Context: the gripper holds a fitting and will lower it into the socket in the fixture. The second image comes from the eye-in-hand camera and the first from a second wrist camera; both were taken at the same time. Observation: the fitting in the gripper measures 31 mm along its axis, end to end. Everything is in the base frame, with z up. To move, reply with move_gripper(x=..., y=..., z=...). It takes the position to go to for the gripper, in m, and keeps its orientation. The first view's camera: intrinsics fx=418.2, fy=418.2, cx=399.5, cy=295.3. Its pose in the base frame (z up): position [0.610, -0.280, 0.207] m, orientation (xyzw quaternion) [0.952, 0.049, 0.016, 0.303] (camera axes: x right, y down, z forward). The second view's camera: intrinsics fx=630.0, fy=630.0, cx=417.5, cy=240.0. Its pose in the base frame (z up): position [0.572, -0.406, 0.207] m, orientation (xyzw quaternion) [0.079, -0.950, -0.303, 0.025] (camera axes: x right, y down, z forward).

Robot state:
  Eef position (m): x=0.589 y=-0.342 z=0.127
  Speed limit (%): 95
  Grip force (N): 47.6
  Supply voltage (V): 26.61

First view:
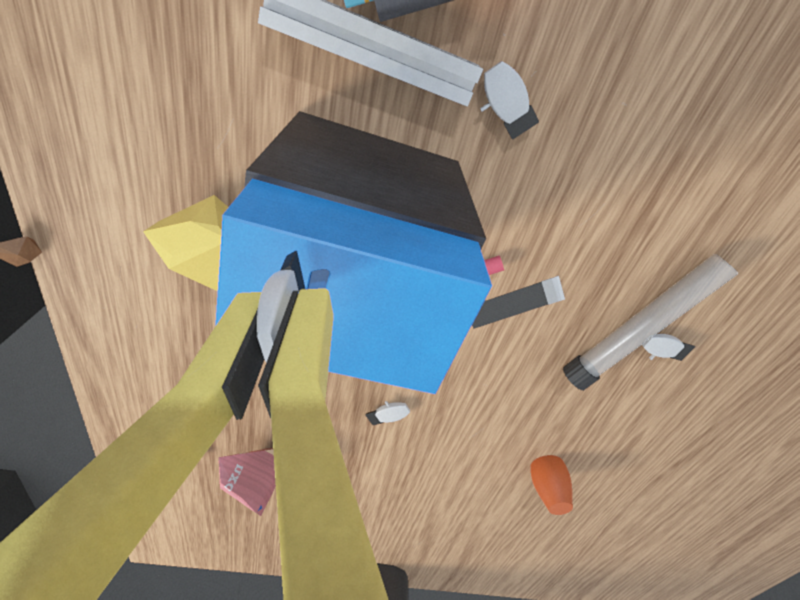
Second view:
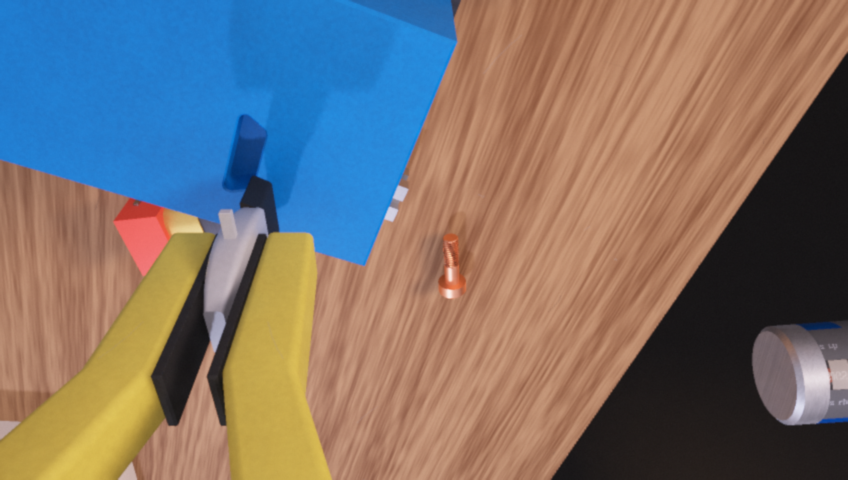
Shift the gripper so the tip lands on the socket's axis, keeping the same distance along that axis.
move_gripper(x=0.594, y=-0.350, z=0.127)
